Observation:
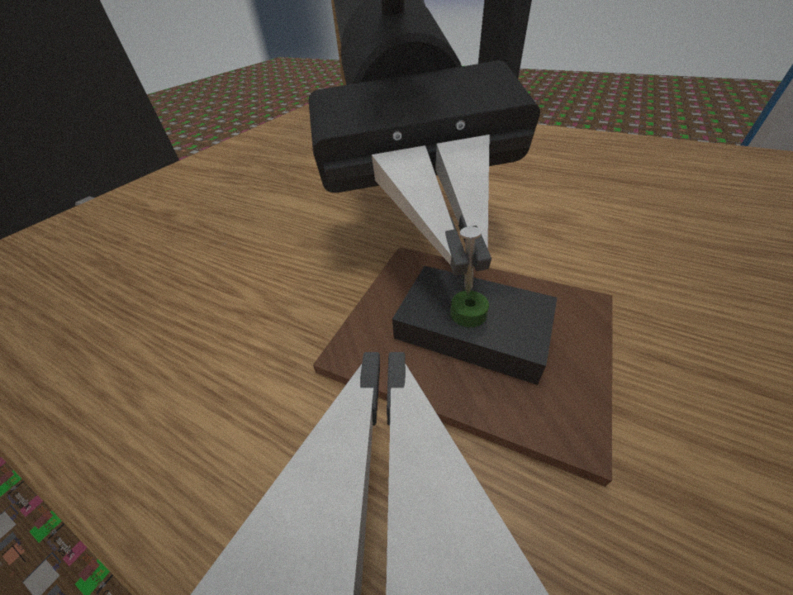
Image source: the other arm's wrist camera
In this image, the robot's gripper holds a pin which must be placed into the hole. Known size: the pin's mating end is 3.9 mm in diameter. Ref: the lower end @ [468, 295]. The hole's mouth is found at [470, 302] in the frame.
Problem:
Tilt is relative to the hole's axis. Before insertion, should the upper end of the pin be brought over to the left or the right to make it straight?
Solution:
right

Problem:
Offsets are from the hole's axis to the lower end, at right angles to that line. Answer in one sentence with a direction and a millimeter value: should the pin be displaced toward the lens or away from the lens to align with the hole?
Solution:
It should be displaced 1 mm toward the lens.

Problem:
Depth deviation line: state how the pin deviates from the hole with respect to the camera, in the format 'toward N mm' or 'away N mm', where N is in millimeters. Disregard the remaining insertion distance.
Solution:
away 1 mm

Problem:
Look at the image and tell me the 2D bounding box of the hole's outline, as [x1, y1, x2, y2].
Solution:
[464, 298, 475, 306]

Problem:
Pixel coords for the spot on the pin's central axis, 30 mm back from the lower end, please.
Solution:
[470, 242]

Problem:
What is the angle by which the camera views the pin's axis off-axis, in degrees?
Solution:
48.3°

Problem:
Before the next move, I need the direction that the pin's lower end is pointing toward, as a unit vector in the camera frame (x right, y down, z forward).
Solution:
[0.11, 0.74, 0.66]

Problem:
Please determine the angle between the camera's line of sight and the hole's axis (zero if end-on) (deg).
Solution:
45.4°

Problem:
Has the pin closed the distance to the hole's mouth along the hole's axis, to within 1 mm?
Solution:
no

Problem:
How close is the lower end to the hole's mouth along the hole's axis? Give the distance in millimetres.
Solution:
3 mm

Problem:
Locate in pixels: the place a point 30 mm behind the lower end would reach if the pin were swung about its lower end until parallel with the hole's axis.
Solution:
[475, 244]

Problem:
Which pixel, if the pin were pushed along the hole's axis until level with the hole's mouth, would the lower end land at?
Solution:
[467, 300]
